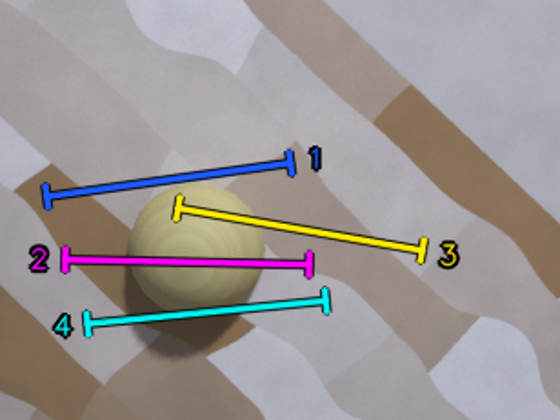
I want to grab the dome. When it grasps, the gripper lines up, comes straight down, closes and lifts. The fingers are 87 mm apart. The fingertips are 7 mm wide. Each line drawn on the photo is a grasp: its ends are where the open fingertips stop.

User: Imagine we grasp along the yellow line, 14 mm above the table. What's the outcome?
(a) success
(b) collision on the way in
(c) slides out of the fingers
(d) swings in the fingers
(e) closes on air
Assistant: b
